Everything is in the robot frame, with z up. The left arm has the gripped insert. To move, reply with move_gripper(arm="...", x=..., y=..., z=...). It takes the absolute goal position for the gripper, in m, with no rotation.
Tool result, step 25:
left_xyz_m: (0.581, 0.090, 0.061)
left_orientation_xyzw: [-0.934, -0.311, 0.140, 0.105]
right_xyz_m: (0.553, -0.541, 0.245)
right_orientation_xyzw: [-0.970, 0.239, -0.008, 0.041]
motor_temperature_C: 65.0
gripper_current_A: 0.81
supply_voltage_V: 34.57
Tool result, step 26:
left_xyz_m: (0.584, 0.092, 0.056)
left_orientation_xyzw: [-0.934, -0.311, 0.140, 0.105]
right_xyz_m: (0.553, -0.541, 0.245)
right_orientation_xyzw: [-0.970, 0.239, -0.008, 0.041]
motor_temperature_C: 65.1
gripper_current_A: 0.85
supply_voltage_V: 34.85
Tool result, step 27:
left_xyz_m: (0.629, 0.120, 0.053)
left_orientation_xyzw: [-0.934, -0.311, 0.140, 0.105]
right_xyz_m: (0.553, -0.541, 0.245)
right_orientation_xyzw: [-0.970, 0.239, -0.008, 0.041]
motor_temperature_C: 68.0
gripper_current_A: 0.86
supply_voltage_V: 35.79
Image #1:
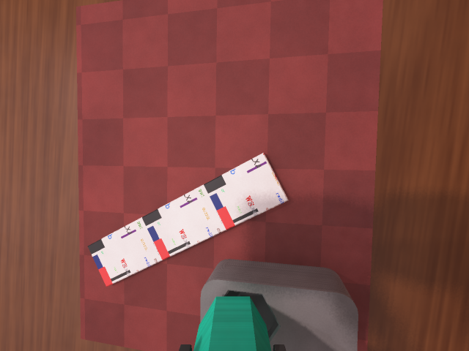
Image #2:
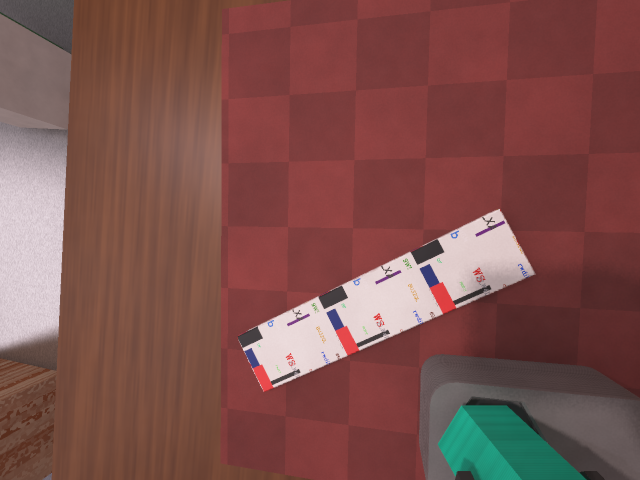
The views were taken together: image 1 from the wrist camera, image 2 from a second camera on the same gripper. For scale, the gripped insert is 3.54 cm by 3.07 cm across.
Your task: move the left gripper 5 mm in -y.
move_gripper(arm="left", x=0.629, y=0.115, z=0.053)
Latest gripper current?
0.86 A
